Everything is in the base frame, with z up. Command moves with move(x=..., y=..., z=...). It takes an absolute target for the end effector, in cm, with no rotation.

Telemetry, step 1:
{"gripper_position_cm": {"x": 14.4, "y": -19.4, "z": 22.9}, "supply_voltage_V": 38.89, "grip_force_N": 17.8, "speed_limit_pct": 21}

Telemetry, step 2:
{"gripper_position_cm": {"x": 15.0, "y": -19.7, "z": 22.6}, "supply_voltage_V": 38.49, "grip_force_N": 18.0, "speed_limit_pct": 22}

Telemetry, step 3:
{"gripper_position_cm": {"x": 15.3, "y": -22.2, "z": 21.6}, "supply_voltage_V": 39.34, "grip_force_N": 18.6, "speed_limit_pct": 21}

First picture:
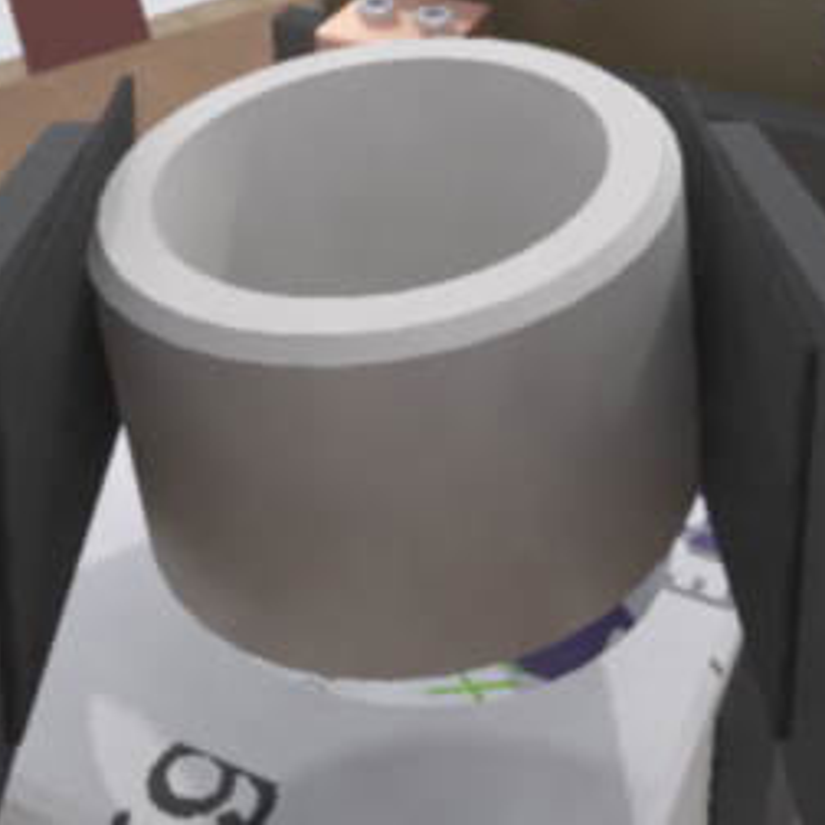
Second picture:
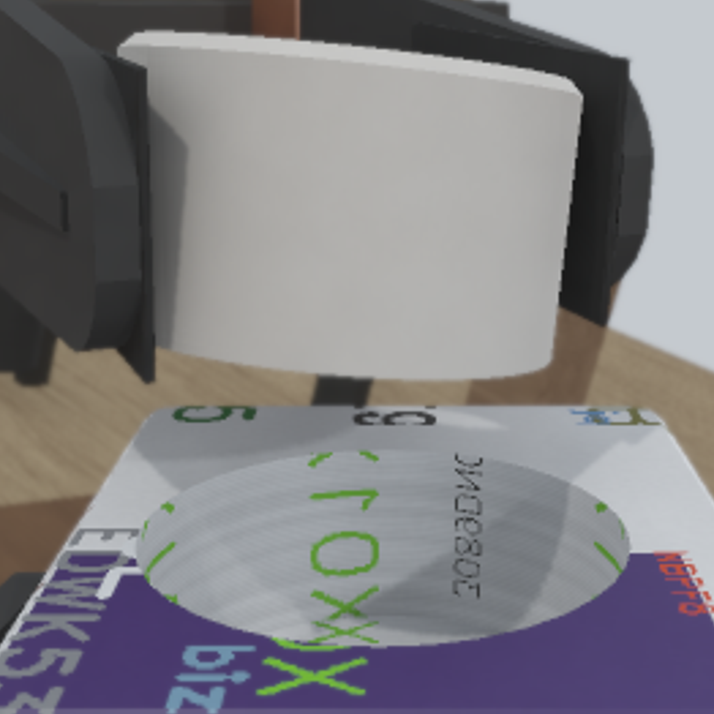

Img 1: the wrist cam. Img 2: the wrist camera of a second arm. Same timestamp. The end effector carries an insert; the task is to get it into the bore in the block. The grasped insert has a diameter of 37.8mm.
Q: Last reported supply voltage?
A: 39.34 V
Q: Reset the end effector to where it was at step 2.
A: move(x=15.0, y=-19.7, z=22.6)
